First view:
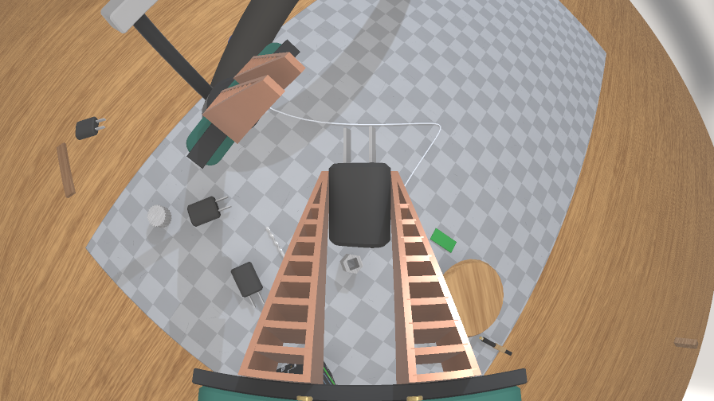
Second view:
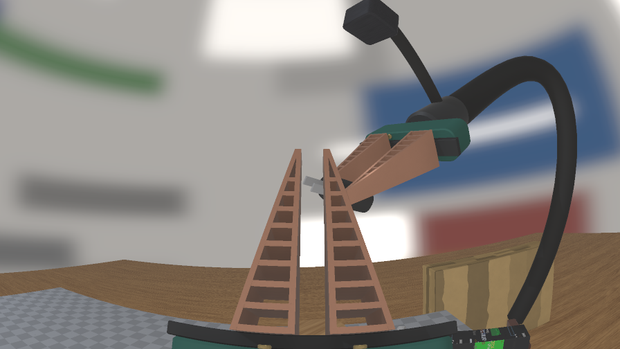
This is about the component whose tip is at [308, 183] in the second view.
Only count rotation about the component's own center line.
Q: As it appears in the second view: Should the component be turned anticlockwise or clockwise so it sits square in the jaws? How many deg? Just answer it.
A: Anticlockwise, 19 degrees
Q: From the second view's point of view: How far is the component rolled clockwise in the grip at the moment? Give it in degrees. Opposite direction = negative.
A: 19
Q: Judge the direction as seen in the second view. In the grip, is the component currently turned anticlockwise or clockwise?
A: Clockwise
